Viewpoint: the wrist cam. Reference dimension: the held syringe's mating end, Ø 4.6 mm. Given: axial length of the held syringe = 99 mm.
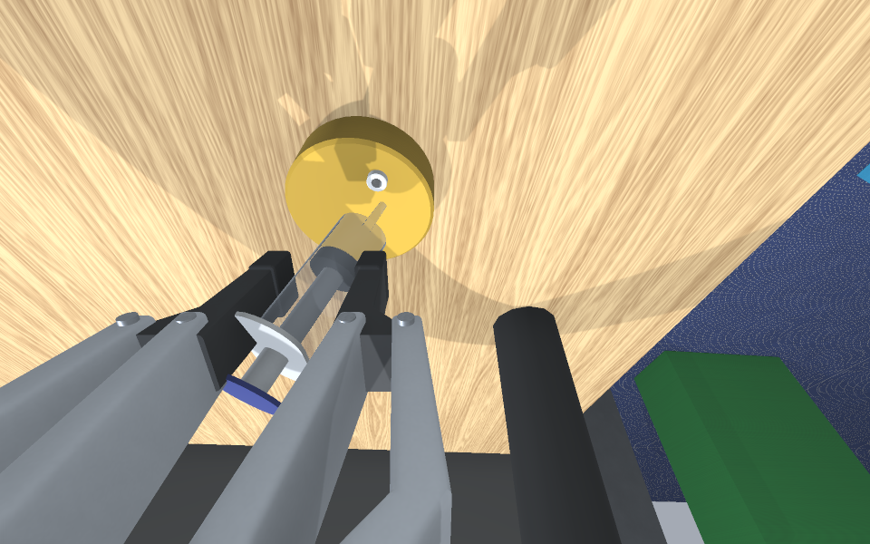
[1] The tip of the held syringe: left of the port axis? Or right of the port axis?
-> Right
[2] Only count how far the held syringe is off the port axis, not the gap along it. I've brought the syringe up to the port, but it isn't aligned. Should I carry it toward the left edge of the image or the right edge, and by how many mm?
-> The left edge, 5.0 mm
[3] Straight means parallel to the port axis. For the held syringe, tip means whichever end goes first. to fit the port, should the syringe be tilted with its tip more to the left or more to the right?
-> left
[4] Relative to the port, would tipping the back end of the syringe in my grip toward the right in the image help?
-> Yes
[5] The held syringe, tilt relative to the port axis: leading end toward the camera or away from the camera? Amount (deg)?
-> 9.3 degrees toward
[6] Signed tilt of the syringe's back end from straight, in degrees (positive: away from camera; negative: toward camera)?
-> +9.3°
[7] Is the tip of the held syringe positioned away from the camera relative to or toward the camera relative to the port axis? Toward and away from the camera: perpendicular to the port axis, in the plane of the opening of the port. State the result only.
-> Away
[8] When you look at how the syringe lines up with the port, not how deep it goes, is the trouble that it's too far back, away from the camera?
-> Yes
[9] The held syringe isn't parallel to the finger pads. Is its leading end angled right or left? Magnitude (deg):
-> 19.8 degrees right
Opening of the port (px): (376, 183)
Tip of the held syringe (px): (383, 204)
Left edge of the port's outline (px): (371, 181)
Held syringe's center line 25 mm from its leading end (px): (358, 239)
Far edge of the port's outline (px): (375, 187)
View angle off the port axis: 33.0 degrees
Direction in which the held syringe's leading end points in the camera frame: [0.34, -0.72, 0.60]
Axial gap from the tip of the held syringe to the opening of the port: 10.0 mm
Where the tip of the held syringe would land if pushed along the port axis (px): (385, 193)
